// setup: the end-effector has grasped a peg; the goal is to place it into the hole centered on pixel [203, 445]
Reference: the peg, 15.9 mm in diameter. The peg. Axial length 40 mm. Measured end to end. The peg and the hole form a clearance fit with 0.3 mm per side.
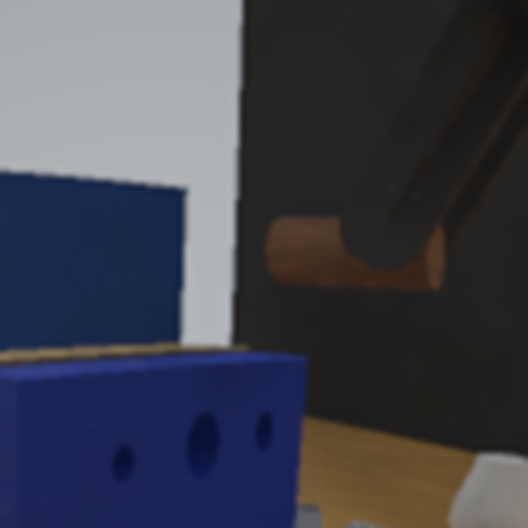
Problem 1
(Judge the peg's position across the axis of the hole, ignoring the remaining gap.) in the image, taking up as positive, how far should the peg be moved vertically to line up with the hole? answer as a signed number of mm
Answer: -49.0 mm

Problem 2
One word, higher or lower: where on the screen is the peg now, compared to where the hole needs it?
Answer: higher

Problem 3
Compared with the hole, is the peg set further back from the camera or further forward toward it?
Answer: Further back

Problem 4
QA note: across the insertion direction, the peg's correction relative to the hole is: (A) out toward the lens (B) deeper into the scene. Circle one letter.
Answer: A
